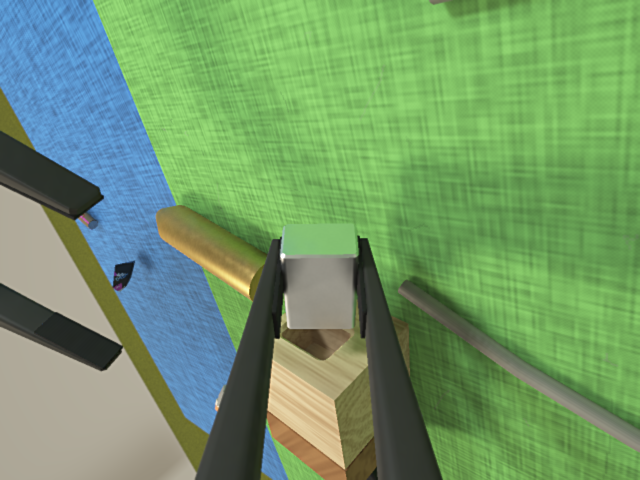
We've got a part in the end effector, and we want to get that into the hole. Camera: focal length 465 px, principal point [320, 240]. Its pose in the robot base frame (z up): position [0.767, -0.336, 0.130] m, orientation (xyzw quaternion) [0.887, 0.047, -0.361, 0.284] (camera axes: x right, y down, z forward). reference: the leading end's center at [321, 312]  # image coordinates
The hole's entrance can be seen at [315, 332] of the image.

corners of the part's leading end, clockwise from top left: [291, 297], [351, 296], [353, 328], [289, 328]
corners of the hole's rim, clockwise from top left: [278, 332], [307, 308], [352, 331], [323, 359]
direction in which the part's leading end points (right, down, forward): [0.02, 0.77, 0.64]
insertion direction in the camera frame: [0.12, 0.83, 0.54]
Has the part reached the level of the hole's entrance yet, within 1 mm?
no
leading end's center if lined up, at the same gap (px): [308, 296]
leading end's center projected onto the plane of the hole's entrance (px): [326, 348]
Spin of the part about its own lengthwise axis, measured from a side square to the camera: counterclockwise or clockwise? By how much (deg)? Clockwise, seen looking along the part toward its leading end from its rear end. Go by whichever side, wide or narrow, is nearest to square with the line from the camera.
clockwise, 1 degree
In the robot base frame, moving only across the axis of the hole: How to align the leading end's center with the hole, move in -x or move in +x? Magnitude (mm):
-x, 11 mm
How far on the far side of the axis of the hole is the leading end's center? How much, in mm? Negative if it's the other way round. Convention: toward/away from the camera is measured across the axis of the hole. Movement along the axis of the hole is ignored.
-11
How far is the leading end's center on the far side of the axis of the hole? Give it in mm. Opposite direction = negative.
-11
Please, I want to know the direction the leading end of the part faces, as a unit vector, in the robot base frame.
[-0.16, -0.99, -0.02]
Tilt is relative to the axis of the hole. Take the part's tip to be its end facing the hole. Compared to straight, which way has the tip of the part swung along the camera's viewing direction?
Away from the camera
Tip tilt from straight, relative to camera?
8° away from the camera.
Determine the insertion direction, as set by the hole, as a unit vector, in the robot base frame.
[0.00, -1.00, 0.00]
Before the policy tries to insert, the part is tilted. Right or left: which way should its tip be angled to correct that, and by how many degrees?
Right, 5 degrees
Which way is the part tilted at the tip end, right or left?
Left
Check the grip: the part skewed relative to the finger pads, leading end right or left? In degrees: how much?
0 degrees
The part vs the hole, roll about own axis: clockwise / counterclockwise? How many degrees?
counterclockwise, 41 degrees
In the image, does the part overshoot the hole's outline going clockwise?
No.
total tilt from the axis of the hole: 9 degrees
